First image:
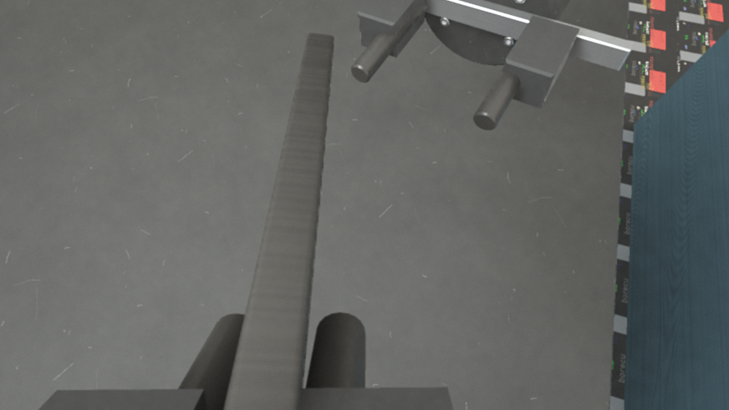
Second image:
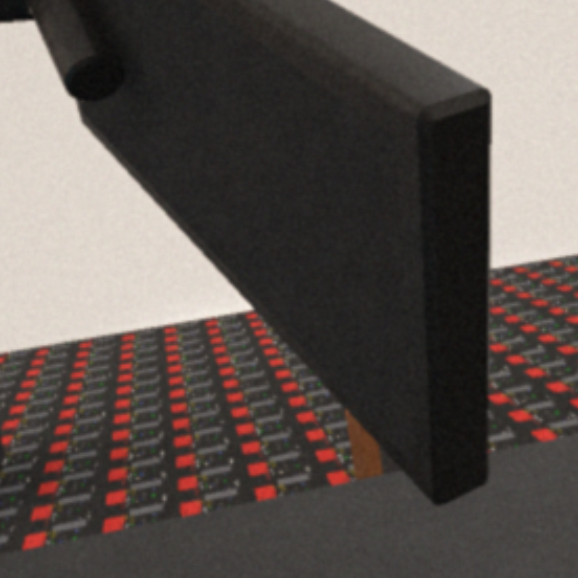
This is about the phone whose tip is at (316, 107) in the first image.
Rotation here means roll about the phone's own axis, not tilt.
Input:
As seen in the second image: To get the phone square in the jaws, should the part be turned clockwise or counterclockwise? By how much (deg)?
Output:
Clockwise, 9°

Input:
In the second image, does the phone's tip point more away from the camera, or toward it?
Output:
Toward

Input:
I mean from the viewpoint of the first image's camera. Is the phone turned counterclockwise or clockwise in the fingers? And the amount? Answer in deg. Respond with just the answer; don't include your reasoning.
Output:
Clockwise, 9°

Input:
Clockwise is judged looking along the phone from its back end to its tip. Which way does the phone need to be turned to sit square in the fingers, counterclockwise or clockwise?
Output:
Counterclockwise

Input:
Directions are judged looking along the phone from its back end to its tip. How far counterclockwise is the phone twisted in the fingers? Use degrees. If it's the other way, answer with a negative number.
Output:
-9
